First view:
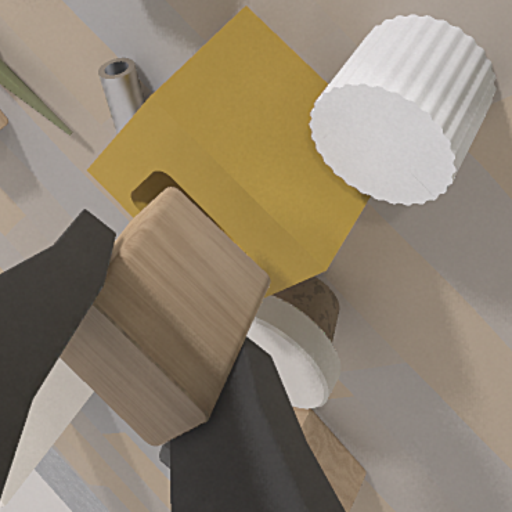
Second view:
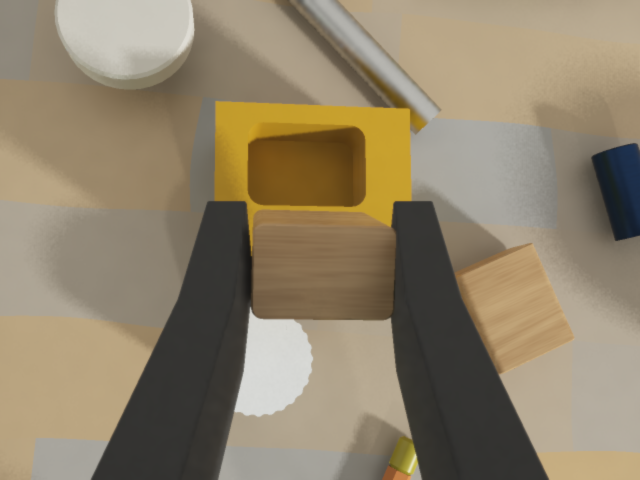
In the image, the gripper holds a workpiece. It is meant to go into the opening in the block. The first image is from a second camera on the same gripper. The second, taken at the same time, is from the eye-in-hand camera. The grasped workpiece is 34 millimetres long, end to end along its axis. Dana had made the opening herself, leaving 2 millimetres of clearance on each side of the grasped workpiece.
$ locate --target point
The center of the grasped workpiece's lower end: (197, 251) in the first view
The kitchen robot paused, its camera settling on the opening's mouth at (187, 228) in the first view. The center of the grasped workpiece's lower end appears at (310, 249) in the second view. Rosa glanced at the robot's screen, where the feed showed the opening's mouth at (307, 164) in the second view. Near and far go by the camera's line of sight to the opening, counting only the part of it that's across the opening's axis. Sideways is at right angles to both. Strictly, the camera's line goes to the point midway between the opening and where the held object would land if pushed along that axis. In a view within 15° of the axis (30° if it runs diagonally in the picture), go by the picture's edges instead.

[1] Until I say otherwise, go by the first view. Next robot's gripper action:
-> Tilt the workpiece's tail end 5 degrees left and 13 degrees farther from the camera, pivoting on its leading end. Shift the workpiece 5.1 mm left and 24.8 mm farther from the camera. Then push it straight in.
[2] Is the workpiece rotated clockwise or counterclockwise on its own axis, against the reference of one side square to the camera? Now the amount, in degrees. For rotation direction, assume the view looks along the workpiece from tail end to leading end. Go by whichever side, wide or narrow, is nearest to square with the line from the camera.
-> Clockwise, 14 degrees
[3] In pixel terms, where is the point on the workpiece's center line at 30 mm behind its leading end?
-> (131, 359)
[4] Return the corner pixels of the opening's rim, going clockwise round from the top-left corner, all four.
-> (126, 197), (159, 165), (256, 262), (213, 285)
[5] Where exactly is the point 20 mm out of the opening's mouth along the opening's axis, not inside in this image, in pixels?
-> (140, 285)
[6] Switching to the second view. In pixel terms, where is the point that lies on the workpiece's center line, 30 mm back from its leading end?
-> (322, 269)
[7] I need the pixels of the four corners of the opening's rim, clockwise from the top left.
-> (248, 121), (365, 125), (366, 207), (247, 204)
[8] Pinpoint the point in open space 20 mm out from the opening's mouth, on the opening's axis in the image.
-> (317, 146)
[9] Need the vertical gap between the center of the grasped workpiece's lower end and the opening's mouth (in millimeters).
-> 16.9 mm
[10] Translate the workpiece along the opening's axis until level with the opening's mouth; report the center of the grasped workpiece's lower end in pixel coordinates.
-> (302, 255)
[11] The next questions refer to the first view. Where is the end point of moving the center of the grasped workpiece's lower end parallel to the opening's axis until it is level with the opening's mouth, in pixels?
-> (238, 199)
